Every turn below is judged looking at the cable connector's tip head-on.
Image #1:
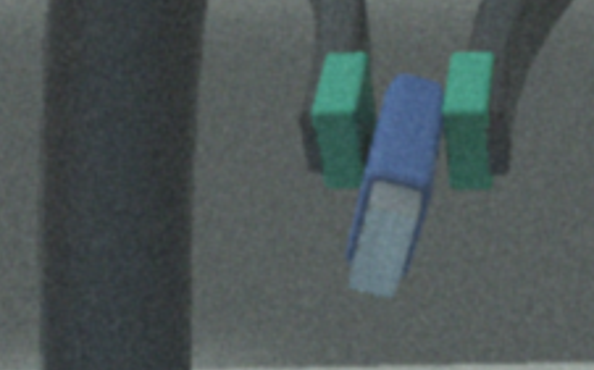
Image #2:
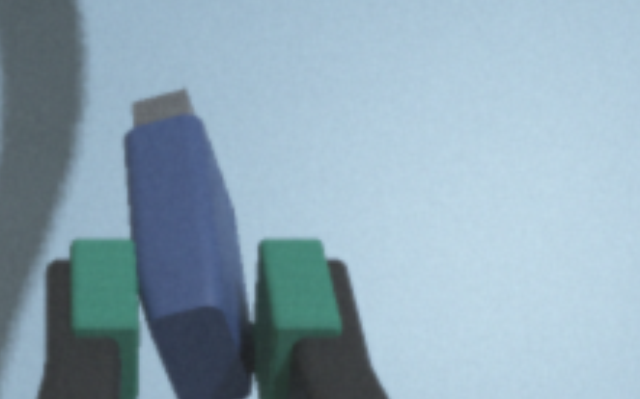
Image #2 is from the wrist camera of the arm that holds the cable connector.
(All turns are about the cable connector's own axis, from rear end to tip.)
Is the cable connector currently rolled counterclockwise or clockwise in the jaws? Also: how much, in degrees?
18 degrees clockwise
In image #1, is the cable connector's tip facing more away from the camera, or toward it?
toward
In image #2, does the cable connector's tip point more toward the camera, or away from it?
away
